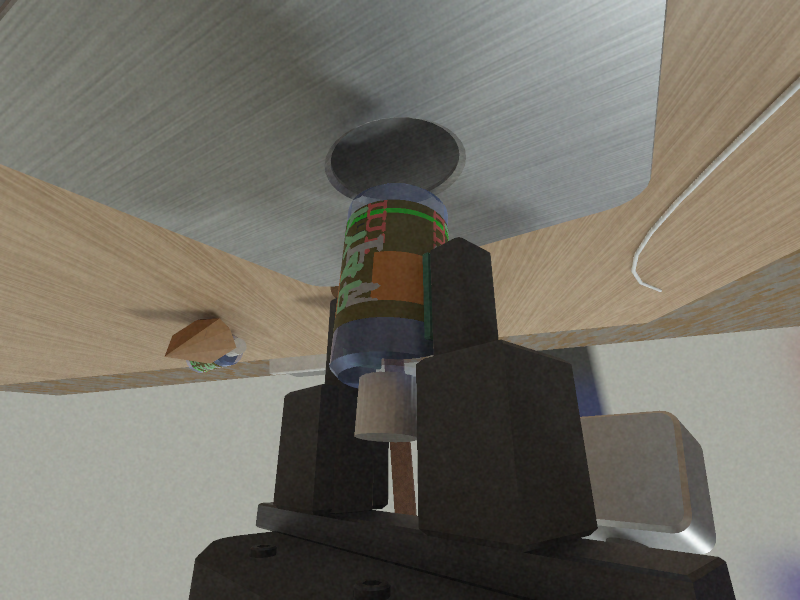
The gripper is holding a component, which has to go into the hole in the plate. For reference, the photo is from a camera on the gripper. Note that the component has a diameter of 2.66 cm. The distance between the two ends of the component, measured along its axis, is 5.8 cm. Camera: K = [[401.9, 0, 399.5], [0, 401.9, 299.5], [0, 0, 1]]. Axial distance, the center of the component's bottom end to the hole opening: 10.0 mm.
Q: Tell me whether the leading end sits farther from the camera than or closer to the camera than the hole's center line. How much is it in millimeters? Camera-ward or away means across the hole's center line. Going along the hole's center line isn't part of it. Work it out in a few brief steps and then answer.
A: Leading end at (398, 212), hole at (395, 168)
Gap along the axis ≈ 10.0 mm
Pushed straight in, it lands at (395, 180)
Its miss has a component of 11.8 px farther from the camera
Scale that way ≈ 2.21 px/mm
Offset = 11.8 / 2.21 = 5.3 mm
=> 5.3 mm farther

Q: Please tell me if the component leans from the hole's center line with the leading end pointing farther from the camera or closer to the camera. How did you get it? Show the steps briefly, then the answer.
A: If it were straight, the component would be seen about 60° from end-on
It's seen about 51° from end-on
Its back end leans 60 - 51 = 9° closer to the camera, so its leading end points farther from the camera
=> Farther

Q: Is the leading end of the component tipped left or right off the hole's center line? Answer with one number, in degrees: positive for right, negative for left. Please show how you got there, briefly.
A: Leading end at (398, 212)
50 mm back along its center line: (388, 398)
If it were straight, that would be at (415, 402)
The difference has a component of 24.7 px left
At about 4.48 px/mm, that's 24.7 / 4.48 = 5.5 mm
Its back end leans asin(5.5 / 50) = 6° that way, so its leading end points right
=> 6
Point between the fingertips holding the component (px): (400, 280)
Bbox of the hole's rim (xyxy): [330, 122, 459, 203]
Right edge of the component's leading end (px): (440, 212)
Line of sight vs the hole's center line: 54°
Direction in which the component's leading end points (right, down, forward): [0.04, -0.89, 0.45]
